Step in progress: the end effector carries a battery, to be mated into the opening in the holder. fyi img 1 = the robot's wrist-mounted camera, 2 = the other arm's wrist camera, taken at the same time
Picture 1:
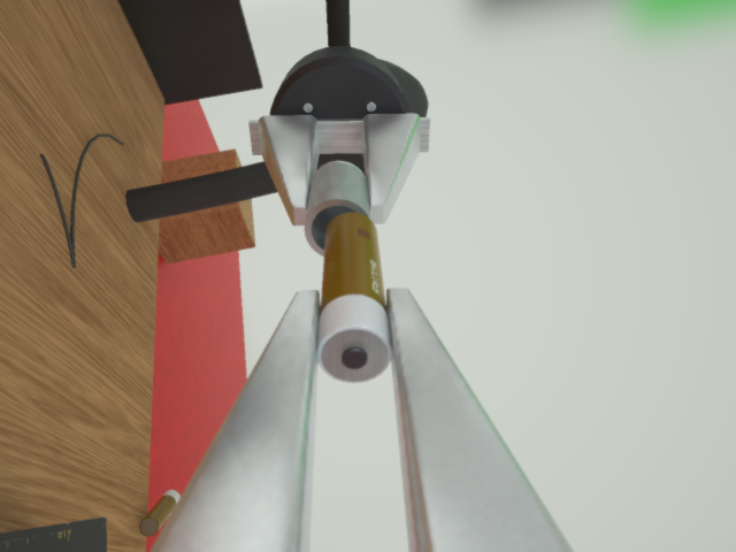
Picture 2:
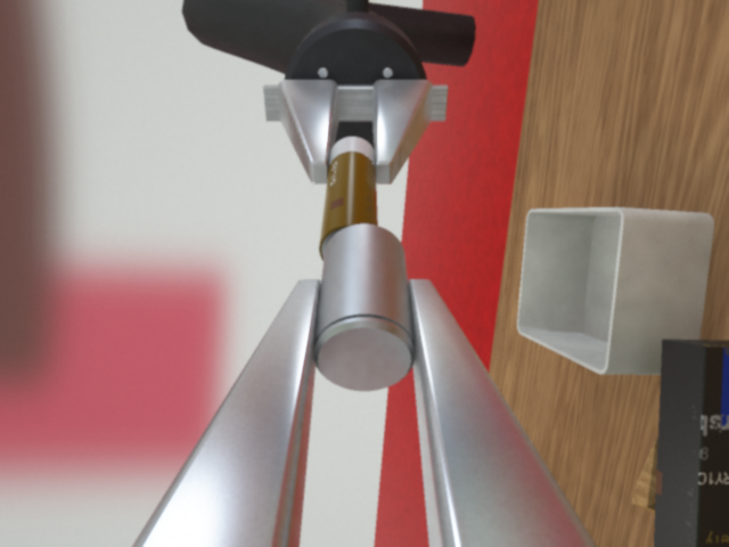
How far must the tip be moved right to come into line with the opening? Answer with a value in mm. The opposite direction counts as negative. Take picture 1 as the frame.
-4.7
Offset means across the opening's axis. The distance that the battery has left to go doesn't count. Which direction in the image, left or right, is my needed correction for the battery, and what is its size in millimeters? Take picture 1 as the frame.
Left, 4.7 mm
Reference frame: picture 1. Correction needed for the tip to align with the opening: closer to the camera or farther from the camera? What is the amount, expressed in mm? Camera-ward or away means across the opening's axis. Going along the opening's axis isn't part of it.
closer, 0.1 mm
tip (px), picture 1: (351, 235)
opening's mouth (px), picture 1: (338, 230)
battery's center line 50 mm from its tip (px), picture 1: (353, 320)
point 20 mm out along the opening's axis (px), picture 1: (337, 258)
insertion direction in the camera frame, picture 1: [-0.04, -0.52, 0.85]
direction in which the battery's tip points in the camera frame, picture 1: [-0.04, -0.52, 0.85]
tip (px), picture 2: (348, 251)
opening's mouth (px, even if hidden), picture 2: (364, 258)
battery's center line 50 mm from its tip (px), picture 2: (352, 175)
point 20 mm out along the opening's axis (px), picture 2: (364, 222)
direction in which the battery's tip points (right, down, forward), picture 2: [0.00, 0.61, -0.79]
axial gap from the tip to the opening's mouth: 3.8 mm
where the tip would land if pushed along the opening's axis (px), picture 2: (348, 258)
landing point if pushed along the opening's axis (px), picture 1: (351, 230)
